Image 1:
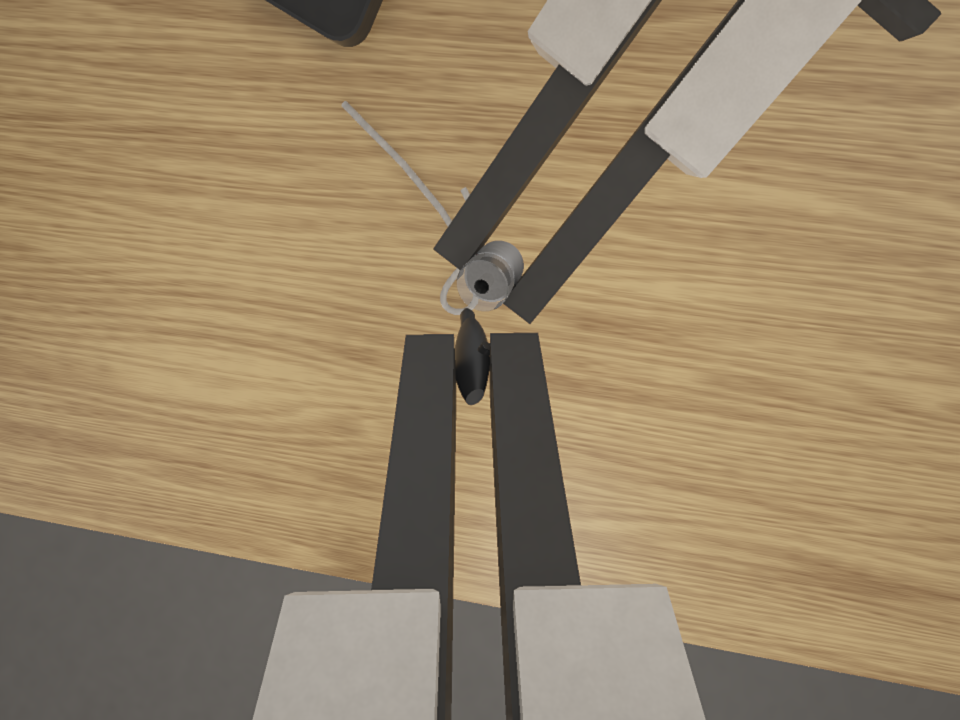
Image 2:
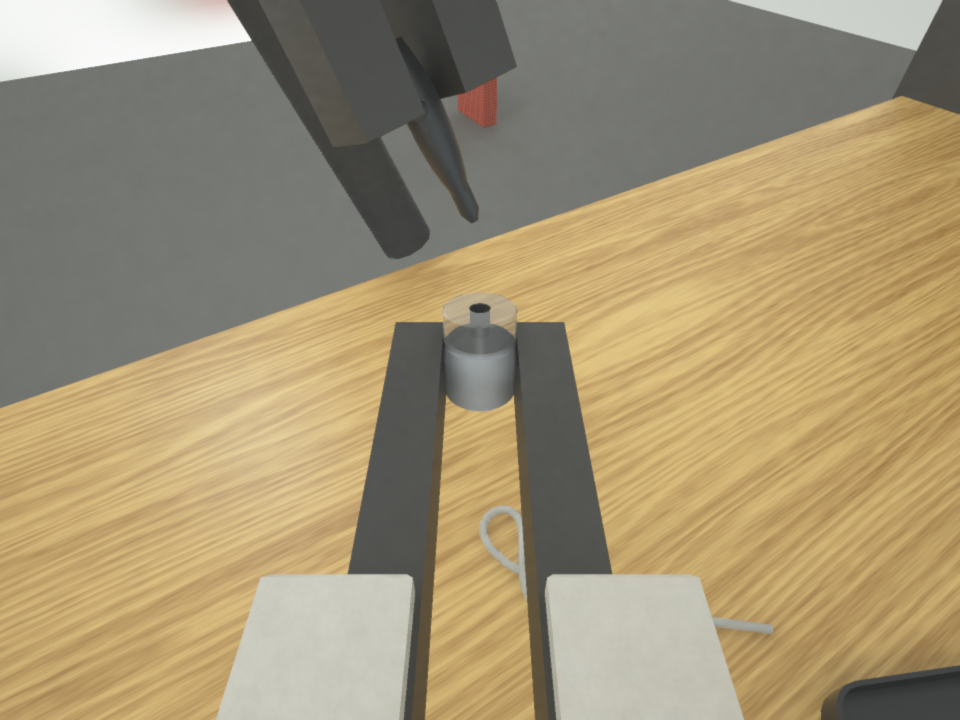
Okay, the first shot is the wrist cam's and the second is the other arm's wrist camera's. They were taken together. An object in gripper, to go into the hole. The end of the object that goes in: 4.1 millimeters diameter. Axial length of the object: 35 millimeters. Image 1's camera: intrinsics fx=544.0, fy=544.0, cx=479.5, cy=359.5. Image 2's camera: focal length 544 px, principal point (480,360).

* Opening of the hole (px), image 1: (481,286)
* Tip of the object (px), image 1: (466,310)
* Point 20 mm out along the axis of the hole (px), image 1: (461,310)
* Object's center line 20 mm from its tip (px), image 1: (471,356)
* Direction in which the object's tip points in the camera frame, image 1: [-0.07, -0.65, 0.76]
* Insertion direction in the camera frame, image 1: [0.28, -0.45, 0.85]
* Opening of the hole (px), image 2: (479,308)
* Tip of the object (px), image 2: (474,220)
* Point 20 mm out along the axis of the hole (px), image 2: (479,221)
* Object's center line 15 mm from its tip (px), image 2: (441,150)
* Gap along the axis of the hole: 21 mm
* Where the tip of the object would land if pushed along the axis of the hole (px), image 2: (474,311)
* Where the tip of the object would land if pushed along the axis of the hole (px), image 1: (487,285)
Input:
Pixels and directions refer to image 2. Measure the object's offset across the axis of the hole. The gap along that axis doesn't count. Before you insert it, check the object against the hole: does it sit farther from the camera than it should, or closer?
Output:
Closer
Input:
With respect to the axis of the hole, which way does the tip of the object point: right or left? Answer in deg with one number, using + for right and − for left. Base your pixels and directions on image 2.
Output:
24
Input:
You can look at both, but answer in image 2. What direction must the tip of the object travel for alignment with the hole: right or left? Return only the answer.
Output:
Right
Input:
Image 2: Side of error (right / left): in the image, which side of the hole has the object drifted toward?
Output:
Left
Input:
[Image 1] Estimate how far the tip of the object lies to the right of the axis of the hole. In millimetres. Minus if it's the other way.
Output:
2
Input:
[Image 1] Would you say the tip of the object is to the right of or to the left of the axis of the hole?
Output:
Right
